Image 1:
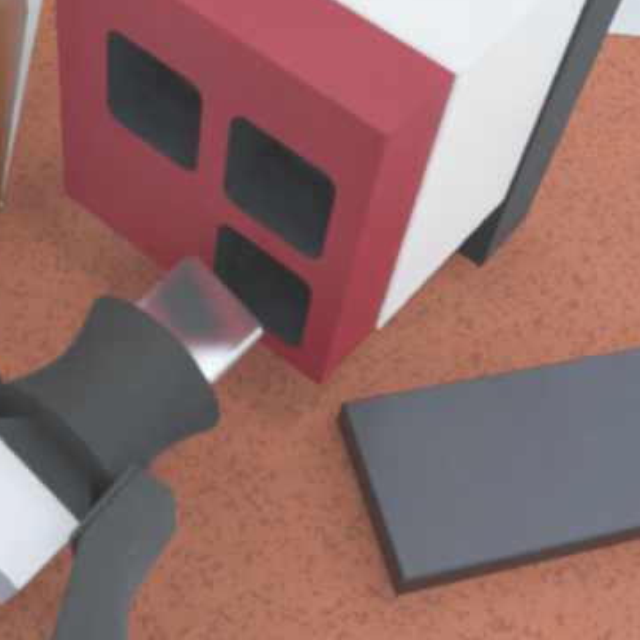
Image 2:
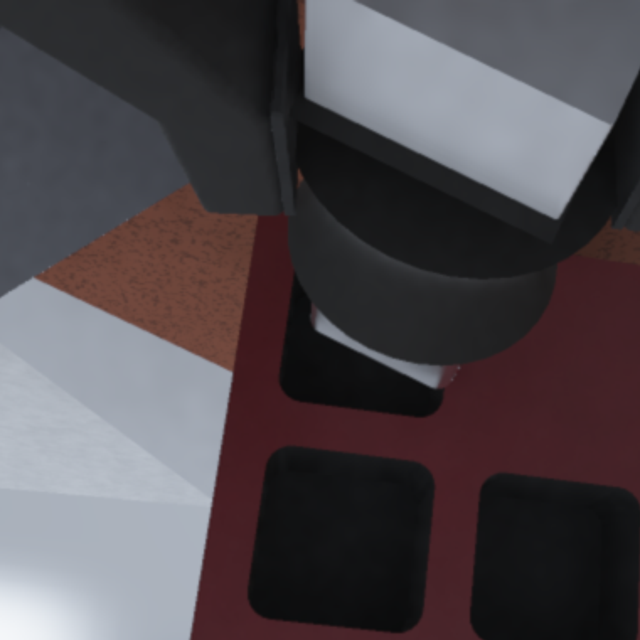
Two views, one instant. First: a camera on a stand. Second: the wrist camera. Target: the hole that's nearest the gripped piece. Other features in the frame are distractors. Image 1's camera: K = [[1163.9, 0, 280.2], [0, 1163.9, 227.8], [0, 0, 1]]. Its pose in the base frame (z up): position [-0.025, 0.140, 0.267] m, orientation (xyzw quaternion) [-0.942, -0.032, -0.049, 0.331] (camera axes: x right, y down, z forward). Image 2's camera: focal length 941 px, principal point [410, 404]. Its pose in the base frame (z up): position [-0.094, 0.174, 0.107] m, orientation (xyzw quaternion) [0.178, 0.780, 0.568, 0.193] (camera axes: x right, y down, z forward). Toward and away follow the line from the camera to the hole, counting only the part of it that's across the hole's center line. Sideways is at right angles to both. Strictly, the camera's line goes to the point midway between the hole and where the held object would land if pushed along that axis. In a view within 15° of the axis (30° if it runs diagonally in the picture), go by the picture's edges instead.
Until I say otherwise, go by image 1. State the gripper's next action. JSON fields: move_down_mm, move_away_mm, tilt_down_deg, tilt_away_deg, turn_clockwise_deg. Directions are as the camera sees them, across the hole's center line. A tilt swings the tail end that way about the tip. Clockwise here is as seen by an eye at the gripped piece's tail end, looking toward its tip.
{"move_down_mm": 3.7, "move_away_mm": -4.4, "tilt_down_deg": -1, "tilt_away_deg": 0, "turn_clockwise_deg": -20}
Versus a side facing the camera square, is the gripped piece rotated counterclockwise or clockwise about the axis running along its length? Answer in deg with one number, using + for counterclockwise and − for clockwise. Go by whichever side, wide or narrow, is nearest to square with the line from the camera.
2
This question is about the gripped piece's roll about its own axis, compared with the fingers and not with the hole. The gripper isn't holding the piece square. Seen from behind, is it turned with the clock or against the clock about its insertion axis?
It's turned with the clock.
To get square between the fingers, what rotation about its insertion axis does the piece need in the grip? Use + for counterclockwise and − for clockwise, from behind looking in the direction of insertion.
24°
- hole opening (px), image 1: [259, 287]
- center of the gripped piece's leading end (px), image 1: [213, 308]
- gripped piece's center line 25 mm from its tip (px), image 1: [137, 379]
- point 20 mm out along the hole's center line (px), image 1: [201, 341]
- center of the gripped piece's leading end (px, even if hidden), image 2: [407, 298]
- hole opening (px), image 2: [368, 331]
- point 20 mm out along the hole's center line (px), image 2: [380, 285]
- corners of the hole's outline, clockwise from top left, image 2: [297, 245], [455, 269], [441, 420], [275, 398]
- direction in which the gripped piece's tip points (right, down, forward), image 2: [-0.12, 0.27, 0.96]
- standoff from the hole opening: 10.1 mm
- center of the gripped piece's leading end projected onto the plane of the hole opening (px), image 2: [400, 320]
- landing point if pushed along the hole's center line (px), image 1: [241, 282]
